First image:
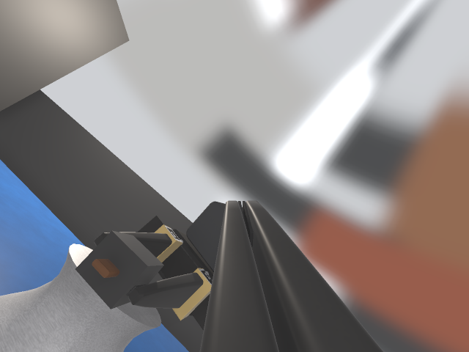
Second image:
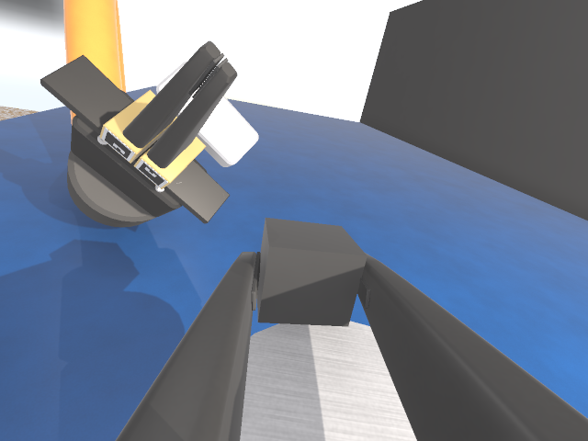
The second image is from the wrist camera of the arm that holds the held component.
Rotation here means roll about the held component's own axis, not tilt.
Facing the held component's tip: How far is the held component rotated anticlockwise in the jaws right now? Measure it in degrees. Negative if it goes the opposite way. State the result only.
8
